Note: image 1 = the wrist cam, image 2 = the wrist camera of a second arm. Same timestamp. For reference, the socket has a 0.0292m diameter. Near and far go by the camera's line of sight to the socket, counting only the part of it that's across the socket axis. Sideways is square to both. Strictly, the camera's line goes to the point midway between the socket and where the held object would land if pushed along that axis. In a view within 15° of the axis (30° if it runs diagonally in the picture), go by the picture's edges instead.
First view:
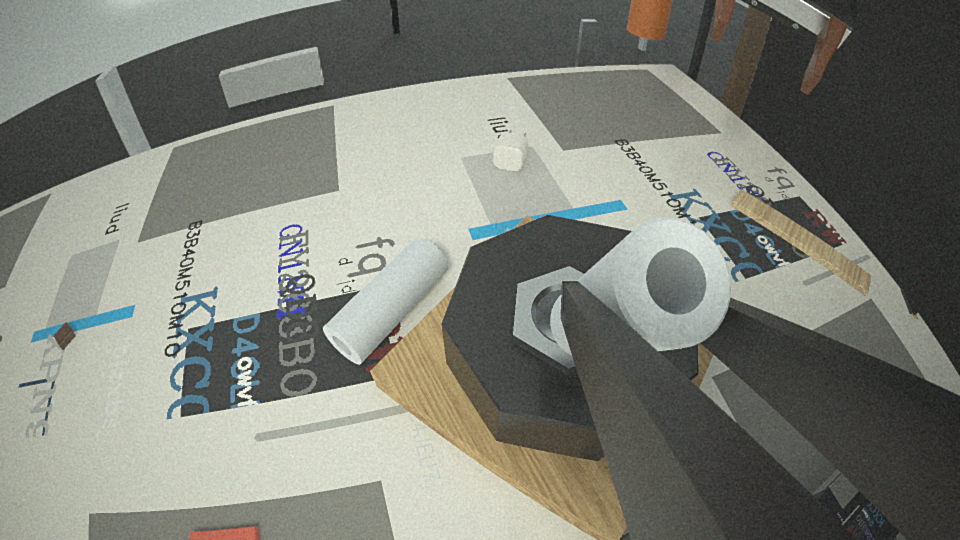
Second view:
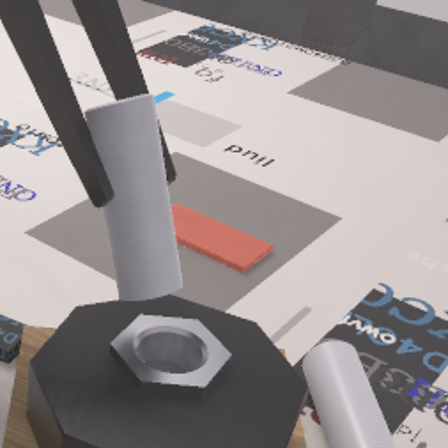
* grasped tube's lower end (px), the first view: (587, 321)
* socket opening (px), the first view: (569, 313)
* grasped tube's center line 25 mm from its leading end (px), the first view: (606, 312)
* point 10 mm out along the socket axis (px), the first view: (573, 299)
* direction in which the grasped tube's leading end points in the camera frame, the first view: [-0.02, 0.21, 0.98]
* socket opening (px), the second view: (170, 348)
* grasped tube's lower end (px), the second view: (150, 291)
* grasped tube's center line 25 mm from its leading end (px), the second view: (140, 234)
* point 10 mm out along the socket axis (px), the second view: (174, 330)
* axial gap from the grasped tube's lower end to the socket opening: 20 mm
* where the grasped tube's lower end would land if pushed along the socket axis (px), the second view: (143, 327)
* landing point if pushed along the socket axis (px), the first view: (578, 349)
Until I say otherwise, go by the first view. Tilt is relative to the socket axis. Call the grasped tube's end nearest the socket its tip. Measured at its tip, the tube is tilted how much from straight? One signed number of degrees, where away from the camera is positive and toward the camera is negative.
+26.4°
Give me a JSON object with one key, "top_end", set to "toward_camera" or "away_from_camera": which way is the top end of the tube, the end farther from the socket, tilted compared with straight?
{"top_end": "toward_camera"}
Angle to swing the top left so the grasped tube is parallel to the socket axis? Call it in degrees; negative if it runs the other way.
10.6
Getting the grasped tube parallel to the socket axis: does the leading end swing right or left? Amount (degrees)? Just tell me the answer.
10.6 degrees right
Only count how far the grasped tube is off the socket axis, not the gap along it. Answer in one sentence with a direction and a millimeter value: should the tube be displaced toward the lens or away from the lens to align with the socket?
It should be displaced 16 mm away from the lens.
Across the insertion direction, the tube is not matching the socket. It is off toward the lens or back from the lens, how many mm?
Toward the lens, 16 mm.
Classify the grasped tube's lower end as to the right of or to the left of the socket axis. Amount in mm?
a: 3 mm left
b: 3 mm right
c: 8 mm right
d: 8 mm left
c
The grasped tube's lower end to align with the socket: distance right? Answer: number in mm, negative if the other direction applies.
-8
